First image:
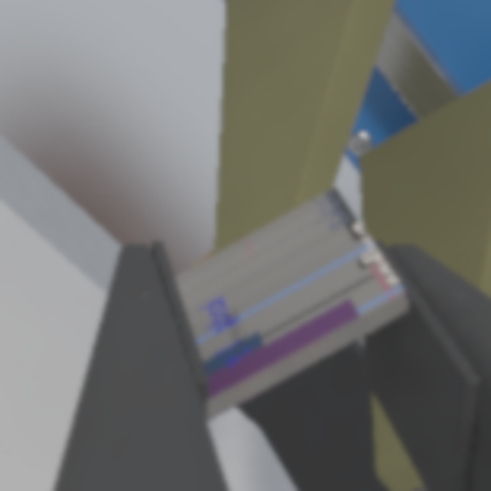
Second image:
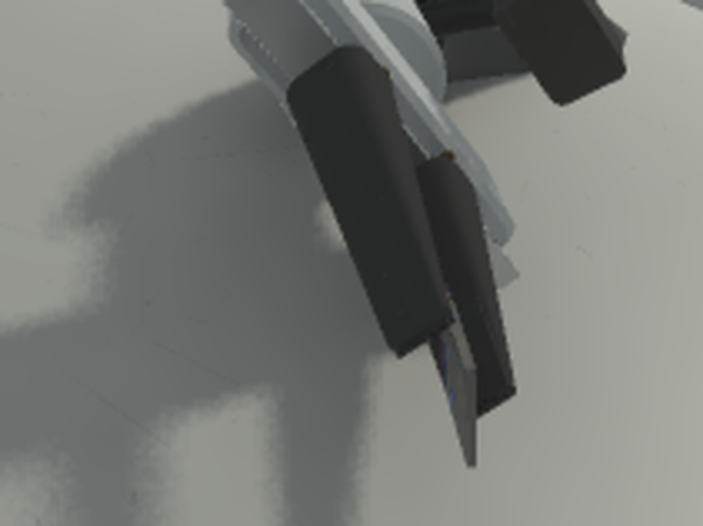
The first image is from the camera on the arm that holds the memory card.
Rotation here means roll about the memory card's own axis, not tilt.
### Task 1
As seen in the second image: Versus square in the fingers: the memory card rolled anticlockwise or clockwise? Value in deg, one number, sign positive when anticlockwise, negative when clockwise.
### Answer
-32
